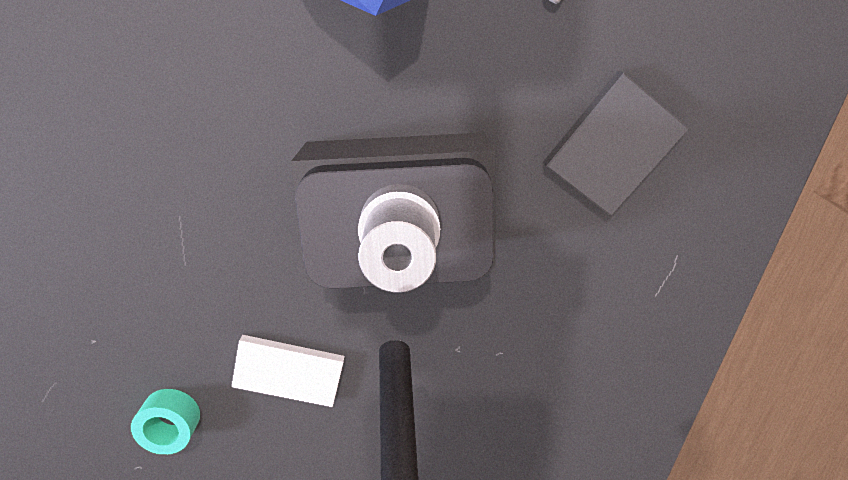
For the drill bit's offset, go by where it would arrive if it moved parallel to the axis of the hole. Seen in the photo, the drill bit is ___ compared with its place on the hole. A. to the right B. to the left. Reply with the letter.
A
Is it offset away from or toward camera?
Away
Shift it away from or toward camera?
Toward
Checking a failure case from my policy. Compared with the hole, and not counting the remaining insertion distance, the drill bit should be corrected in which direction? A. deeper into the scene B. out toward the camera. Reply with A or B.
B
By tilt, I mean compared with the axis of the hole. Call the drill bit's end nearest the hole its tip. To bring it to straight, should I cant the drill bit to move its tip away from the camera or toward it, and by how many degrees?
Tip away from the camera, 17°
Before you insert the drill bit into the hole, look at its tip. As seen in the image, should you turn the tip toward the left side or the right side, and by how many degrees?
The right side, 4 degrees
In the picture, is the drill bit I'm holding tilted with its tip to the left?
Yes
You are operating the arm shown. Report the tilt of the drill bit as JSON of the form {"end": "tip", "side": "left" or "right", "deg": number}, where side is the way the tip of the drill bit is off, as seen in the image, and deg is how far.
{"end": "tip", "side": "left", "deg": 4}
